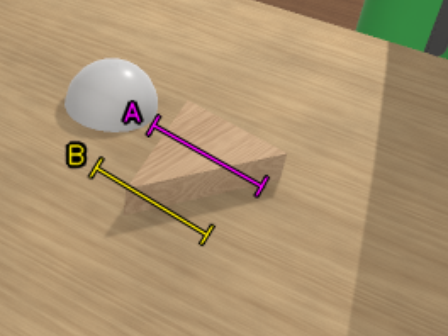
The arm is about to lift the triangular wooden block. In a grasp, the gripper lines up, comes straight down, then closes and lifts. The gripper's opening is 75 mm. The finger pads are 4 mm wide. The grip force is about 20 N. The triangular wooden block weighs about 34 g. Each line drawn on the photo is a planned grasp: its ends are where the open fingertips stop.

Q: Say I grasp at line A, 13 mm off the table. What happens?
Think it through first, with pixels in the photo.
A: Open fingertips: (153, 125) and (261, 186)
Way in: clear.
The fingers overlap it by 5 mm from their tips.
Width at the pads: 47 mm
Once gripped, the pads press on it about 20° from head-on.
Weight: about 34 g
Center of mass: (199, 158), 1 mm horizontally from the middle of where it's gripped
The pads can hold that.
Answer: It's held firmly, and lifts cleanly.
